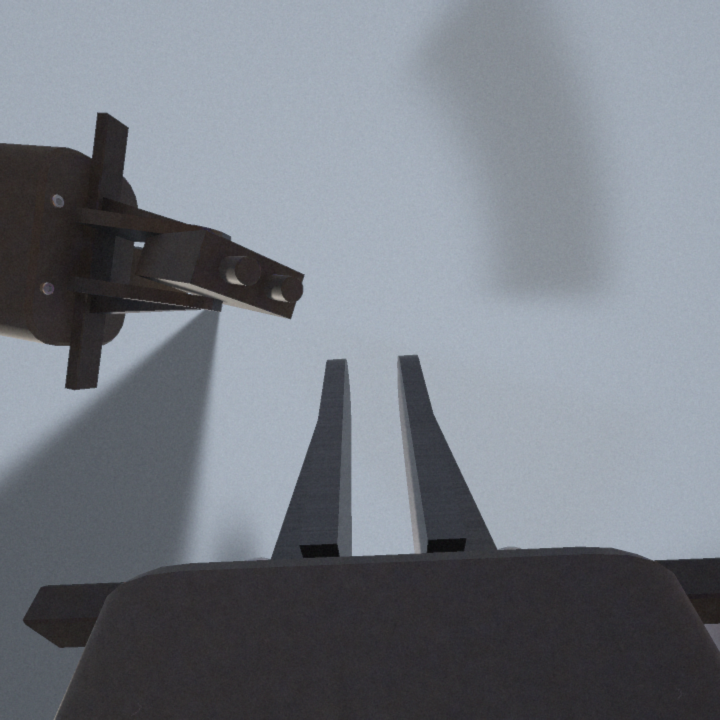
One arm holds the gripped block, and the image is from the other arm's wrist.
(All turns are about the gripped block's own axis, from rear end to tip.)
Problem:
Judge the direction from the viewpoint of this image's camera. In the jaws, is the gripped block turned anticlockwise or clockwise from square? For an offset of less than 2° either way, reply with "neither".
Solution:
Clockwise

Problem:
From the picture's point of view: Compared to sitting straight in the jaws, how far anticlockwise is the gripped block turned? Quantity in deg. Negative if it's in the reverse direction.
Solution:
-8

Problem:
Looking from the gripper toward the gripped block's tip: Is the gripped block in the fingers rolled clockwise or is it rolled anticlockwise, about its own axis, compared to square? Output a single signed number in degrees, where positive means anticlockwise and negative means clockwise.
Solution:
+8

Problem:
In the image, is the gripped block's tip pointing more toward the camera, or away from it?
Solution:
Toward

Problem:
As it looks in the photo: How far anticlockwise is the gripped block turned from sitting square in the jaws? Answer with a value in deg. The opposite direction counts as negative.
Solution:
-8
